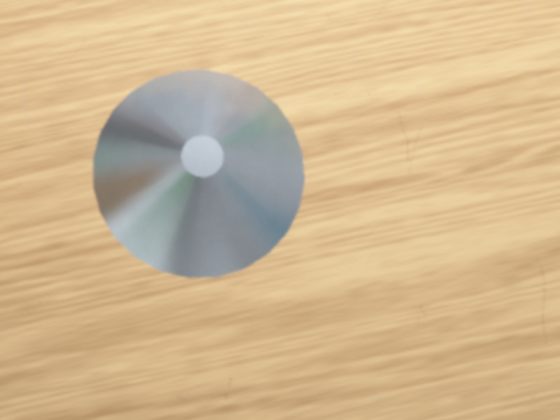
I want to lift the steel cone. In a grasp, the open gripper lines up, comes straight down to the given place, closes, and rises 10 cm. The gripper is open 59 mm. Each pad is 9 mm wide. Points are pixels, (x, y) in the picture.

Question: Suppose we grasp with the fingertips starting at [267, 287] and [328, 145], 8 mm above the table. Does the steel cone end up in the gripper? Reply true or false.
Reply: false
